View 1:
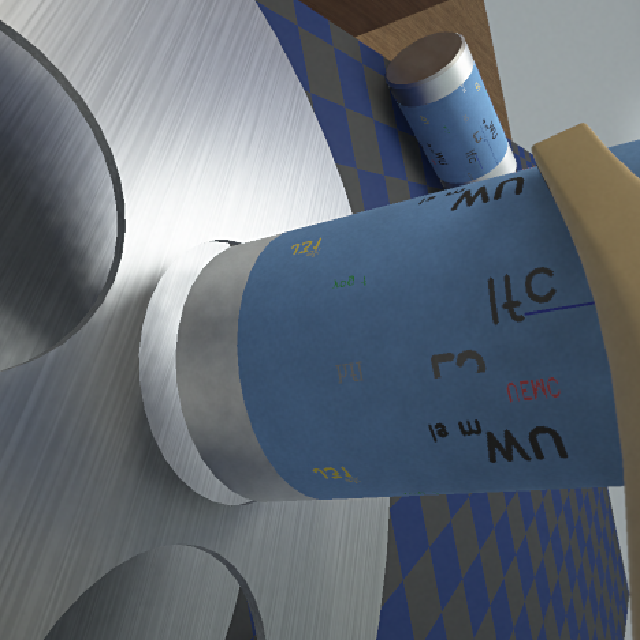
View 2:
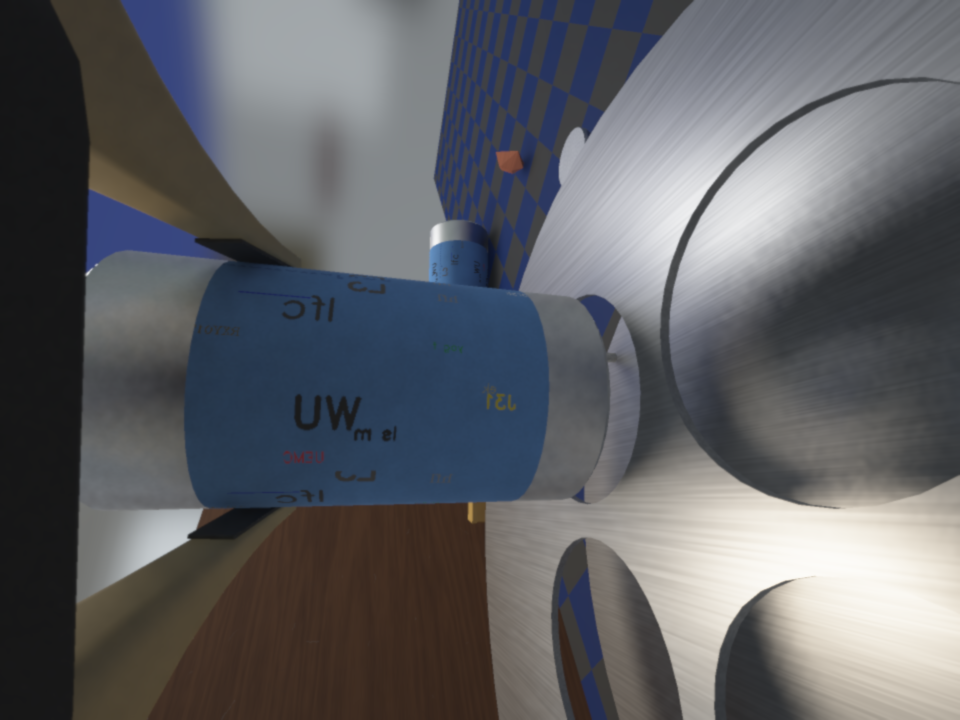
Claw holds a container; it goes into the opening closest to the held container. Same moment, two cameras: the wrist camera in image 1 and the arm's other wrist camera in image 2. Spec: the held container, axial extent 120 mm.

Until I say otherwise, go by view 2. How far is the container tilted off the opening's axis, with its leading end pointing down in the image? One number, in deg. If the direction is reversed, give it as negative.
0.0

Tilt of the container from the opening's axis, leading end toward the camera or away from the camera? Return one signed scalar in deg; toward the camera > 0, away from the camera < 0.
0.0

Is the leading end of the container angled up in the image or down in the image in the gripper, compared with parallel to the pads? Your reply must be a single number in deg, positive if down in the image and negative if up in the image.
2.4

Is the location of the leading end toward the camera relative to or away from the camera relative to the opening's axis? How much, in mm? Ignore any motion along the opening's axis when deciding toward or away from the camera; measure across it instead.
toward, 1.6 mm
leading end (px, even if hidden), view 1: [266, 367]
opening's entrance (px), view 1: [246, 366]
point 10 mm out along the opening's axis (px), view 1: [277, 361]
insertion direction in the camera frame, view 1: [-0.90, 0.19, 0.40]
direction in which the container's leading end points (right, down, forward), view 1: [-0.90, 0.19, 0.40]
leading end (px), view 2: [560, 396]
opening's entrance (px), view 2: [578, 397]
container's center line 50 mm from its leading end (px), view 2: [403, 389]
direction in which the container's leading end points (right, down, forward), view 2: [0.96, 0.06, 0.26]
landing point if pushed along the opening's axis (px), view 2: [580, 397]
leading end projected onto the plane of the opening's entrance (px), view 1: [244, 371]

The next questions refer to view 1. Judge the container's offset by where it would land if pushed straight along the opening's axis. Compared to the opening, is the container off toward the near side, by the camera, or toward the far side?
Toward the near side, 1.1 mm.

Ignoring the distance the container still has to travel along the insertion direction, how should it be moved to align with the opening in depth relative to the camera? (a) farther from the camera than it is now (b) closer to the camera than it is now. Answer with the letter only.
a
